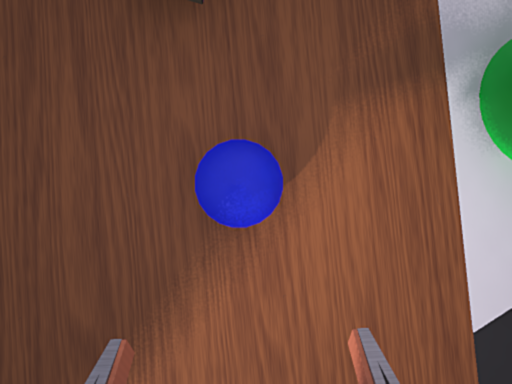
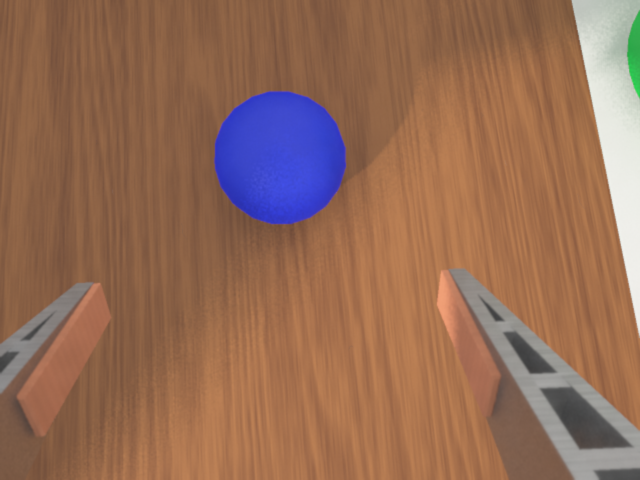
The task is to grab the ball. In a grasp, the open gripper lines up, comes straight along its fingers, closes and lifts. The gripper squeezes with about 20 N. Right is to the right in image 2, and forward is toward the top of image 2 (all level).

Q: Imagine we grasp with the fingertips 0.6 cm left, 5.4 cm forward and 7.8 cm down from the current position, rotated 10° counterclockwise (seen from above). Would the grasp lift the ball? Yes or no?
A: Yes
